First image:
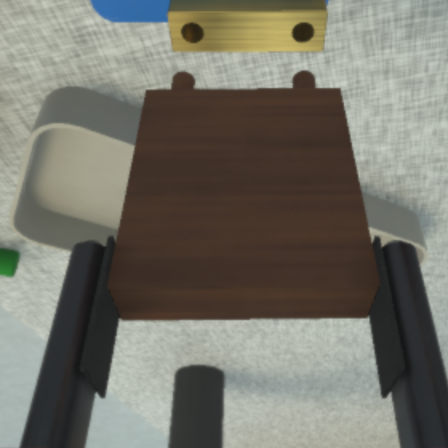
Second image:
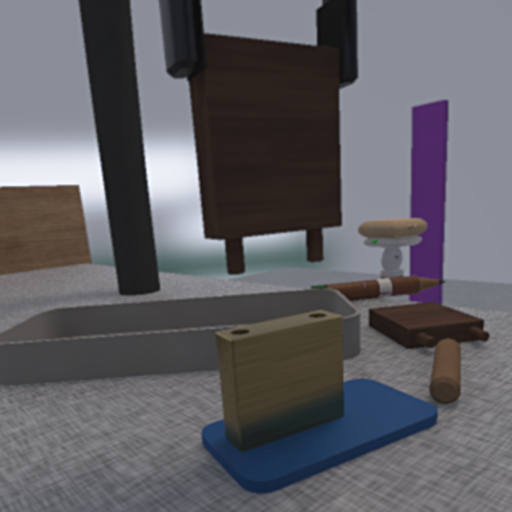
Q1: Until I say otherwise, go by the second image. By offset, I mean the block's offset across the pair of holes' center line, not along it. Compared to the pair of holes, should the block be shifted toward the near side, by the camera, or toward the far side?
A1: Toward the near side, 2.3 mm.
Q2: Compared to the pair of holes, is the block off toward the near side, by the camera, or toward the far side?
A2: Toward the far side, 2.3 mm.
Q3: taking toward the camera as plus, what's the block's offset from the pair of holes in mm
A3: -2.3 mm
